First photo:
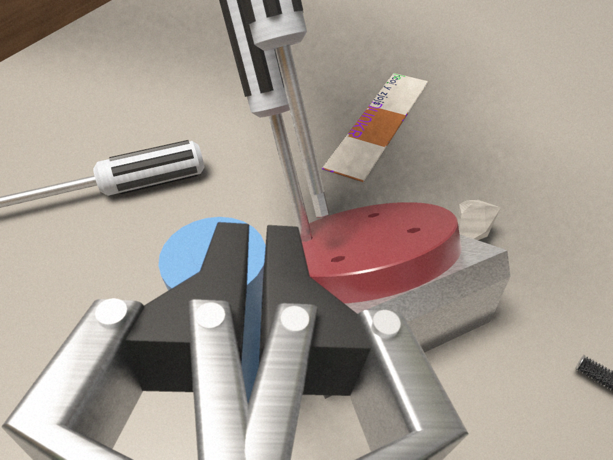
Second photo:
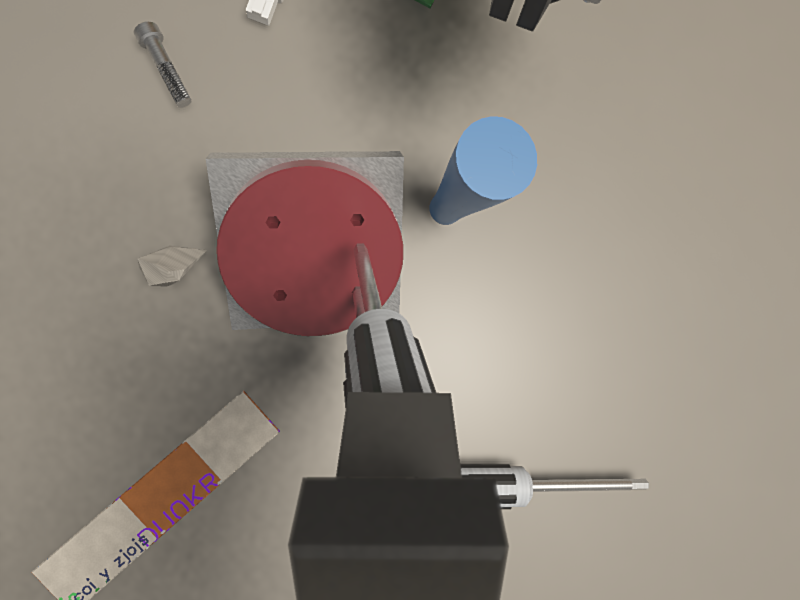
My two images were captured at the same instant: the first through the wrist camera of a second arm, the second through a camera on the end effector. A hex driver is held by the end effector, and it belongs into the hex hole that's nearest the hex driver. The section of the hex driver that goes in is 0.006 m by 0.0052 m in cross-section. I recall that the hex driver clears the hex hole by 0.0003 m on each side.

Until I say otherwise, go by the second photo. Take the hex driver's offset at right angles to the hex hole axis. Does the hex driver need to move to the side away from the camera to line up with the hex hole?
No

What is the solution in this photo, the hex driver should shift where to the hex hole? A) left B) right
B

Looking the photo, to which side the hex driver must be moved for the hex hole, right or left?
Right
